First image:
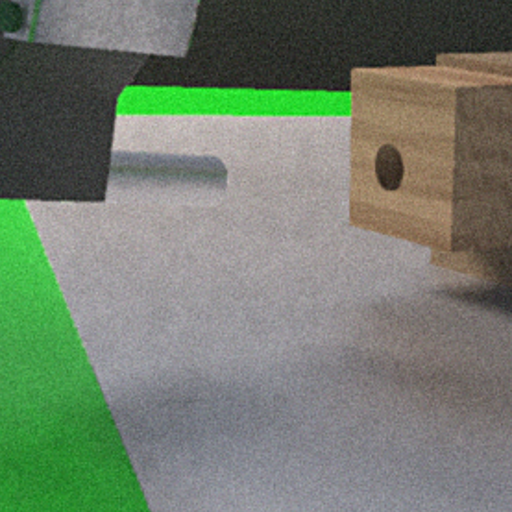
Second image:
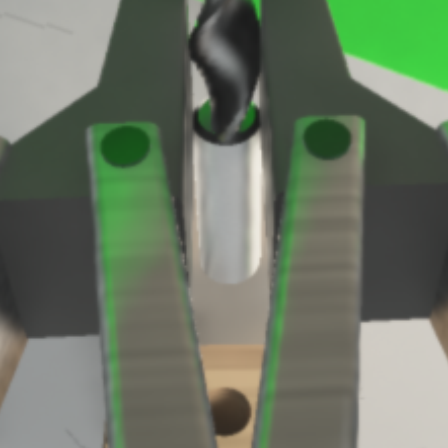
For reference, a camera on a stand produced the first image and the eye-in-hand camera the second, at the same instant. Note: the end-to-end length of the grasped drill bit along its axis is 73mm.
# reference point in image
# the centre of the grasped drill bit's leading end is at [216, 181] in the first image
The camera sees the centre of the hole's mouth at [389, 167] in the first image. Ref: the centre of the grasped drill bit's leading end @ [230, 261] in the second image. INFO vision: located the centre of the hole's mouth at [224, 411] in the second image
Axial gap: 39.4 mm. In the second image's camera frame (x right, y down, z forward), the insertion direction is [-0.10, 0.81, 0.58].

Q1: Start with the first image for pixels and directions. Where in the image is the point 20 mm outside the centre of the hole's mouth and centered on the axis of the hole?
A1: [303, 174]
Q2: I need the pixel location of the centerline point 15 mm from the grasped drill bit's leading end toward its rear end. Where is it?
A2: [145, 178]
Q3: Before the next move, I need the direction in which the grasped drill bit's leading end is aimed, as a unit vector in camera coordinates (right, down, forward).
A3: [0.69, -0.09, 0.71]
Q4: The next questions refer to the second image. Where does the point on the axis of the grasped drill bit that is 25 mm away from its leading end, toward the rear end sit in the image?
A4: [227, 153]
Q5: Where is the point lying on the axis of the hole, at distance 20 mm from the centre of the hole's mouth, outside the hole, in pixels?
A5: [231, 340]
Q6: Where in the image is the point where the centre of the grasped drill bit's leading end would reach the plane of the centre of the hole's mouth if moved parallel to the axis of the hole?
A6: [217, 412]
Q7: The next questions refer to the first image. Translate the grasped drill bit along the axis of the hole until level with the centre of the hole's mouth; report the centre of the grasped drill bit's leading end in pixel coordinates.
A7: [393, 167]
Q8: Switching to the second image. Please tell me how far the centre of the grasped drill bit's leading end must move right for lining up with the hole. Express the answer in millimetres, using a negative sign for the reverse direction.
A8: 1
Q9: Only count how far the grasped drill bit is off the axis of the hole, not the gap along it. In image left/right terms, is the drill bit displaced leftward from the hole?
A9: Yes
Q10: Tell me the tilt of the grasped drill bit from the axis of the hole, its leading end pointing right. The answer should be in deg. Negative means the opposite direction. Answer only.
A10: 3
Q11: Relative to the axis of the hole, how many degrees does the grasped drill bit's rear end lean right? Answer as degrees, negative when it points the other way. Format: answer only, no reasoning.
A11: -3
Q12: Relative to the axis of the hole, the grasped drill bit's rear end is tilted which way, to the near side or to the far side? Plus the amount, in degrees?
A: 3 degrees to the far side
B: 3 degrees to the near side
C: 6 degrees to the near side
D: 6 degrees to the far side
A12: C
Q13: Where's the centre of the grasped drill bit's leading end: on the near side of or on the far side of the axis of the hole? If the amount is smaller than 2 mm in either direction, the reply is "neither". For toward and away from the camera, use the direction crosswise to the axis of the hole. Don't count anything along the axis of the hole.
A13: neither
